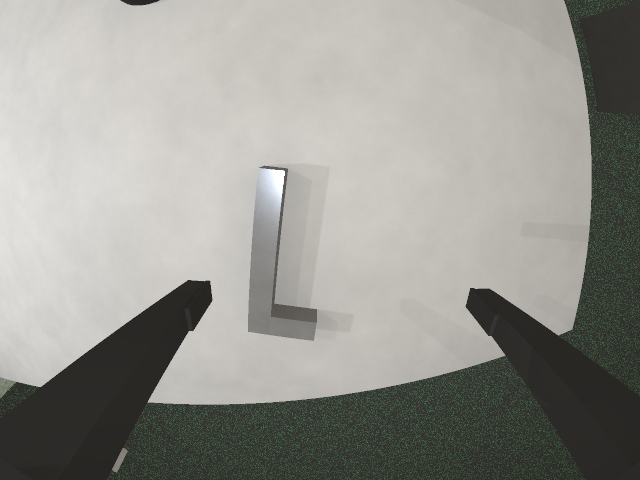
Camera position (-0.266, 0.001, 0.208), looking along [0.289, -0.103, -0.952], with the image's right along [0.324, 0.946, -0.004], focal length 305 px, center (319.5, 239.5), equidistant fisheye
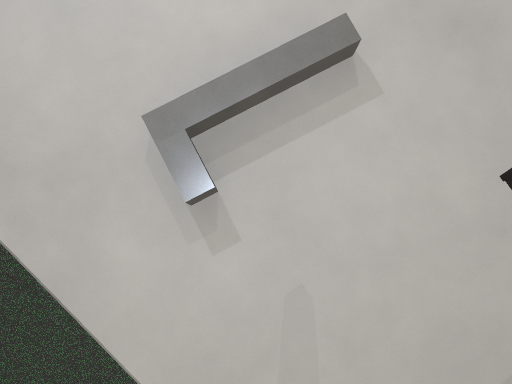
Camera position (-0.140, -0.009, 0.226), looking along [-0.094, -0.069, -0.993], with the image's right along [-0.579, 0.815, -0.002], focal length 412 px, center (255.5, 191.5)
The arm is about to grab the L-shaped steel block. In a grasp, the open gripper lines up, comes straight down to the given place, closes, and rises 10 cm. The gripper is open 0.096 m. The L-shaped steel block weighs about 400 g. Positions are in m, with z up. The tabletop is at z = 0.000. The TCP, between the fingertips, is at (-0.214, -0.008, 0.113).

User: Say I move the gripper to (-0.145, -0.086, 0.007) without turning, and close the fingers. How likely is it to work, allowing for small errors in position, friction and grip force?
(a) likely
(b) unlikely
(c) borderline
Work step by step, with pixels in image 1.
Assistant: Open fingertips: (210, 326) and (327, 334)
Their height above the table: 0.007 m
Way in: clear.
The fingers overlap it by 0.012 m from their tips.
They meet a corner or a slope.
That's too steep for friction to hold.
Answer: b

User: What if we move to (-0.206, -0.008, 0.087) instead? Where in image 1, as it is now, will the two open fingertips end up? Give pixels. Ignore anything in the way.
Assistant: (238, 279) and (446, 285)

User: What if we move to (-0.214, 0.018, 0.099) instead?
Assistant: (283, 255) and (505, 261)

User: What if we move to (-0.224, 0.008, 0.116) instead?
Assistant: (238, 256) and (505, 263)

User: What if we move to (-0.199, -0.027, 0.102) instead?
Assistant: (199, 318) and (420, 326)

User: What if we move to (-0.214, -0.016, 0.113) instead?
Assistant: (194, 295) and (449, 303)
